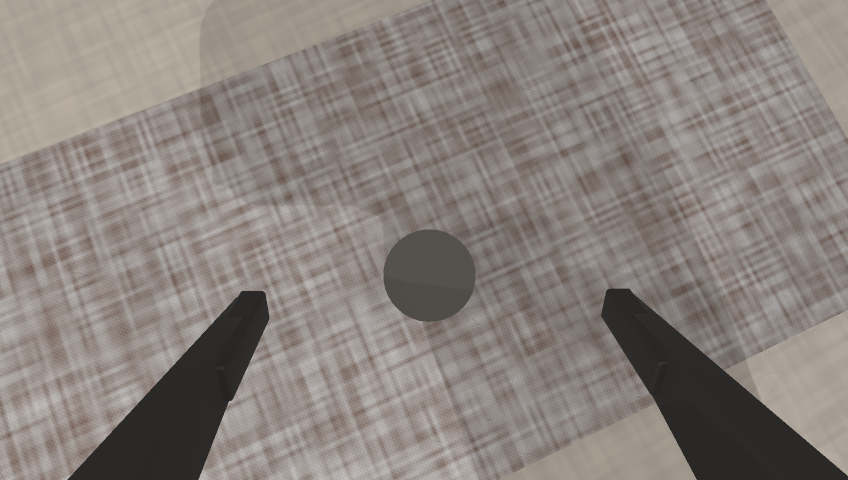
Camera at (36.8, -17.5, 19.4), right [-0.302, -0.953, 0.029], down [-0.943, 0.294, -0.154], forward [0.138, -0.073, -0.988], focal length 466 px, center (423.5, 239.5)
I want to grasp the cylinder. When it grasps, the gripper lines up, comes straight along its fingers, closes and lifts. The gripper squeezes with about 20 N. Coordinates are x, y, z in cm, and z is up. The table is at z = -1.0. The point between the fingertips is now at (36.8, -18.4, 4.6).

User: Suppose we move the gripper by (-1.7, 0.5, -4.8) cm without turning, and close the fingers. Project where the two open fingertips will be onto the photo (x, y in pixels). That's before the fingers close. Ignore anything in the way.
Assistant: (302, 350) and (559, 347)

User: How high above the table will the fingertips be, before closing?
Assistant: 0.8 cm

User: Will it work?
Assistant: No

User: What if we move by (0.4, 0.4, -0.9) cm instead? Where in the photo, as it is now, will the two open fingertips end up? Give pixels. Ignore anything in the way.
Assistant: (262, 298) and (577, 296)

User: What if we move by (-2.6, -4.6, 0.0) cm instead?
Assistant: (433, 342) and (765, 338)
